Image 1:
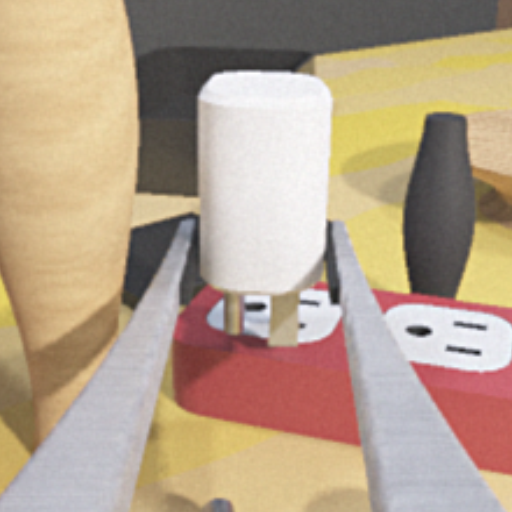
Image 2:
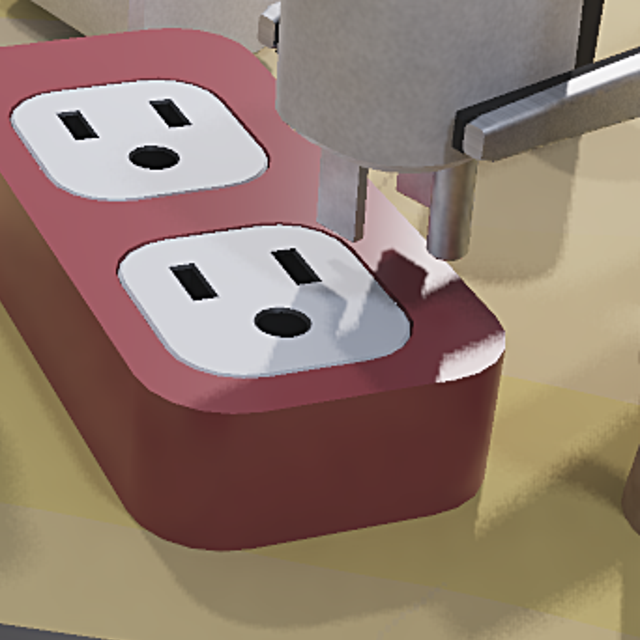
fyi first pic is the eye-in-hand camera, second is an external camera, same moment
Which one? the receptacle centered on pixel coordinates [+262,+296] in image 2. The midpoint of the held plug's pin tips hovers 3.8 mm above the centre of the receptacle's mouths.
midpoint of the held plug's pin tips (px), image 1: (260, 331)
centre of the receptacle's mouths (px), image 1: (277, 309)
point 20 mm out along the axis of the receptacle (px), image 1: (277, 233)
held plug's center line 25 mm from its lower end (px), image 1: (262, 226)
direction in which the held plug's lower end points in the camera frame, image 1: [-0.03, 0.94, 0.34]
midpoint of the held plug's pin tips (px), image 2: (410, 233)
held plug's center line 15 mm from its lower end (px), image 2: (420, 115)
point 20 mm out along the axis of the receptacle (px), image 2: (276, 138)
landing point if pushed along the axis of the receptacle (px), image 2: (406, 262)
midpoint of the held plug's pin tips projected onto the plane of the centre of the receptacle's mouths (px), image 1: (260, 347)
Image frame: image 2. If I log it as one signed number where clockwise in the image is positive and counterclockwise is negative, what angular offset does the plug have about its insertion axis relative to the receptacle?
-18°
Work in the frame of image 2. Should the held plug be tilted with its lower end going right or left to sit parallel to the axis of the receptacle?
left
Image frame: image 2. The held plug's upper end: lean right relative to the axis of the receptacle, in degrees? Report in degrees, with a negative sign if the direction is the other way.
-2
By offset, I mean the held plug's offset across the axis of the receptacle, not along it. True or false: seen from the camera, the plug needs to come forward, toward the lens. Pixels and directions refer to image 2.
True
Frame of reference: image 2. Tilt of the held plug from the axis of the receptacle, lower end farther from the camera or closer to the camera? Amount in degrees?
0°
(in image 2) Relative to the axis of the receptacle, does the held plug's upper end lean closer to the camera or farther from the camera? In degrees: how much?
0°
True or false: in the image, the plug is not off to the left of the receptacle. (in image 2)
True
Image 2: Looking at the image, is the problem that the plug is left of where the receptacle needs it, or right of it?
It's right of it.
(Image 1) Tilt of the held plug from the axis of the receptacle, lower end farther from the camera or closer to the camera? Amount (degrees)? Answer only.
1° closer
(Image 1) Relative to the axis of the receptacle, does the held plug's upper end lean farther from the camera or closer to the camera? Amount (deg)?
1° farther
